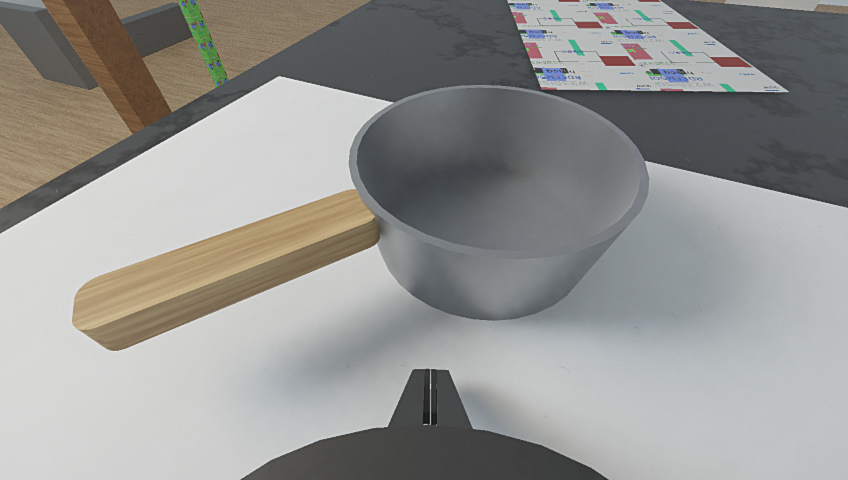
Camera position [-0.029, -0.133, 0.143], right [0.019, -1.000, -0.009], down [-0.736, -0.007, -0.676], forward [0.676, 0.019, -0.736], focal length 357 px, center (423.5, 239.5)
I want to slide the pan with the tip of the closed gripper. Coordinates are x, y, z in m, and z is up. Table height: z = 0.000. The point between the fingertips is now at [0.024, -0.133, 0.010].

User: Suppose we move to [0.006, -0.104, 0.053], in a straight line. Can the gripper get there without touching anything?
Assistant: Yes

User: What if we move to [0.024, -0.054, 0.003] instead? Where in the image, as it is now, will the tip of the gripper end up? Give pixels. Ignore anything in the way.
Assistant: [230, 378]

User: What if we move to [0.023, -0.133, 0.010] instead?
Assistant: [430, 378]

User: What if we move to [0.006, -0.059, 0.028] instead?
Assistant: [191, 406]
